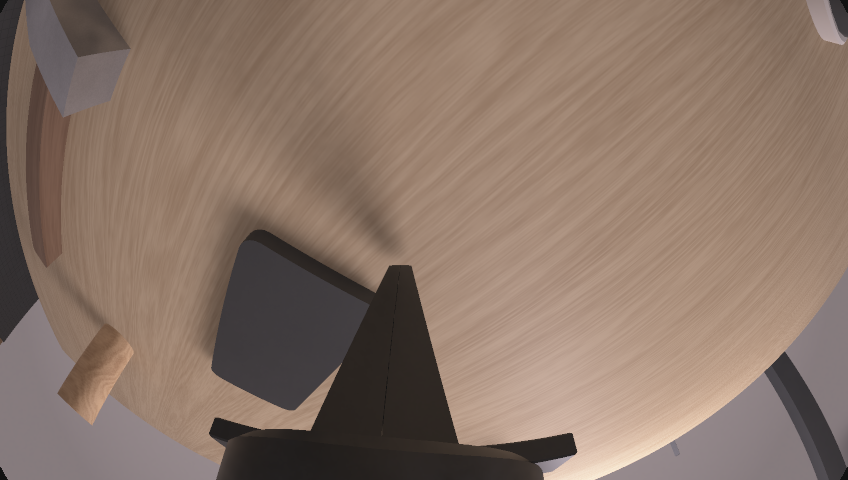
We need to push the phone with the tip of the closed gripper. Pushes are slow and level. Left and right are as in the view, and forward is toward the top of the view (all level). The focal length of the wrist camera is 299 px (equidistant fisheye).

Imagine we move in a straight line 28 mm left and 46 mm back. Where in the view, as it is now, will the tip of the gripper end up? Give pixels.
(350, 339)

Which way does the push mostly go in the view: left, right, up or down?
down

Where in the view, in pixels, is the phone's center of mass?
(274, 348)

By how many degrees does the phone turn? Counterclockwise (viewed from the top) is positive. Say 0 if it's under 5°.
-11
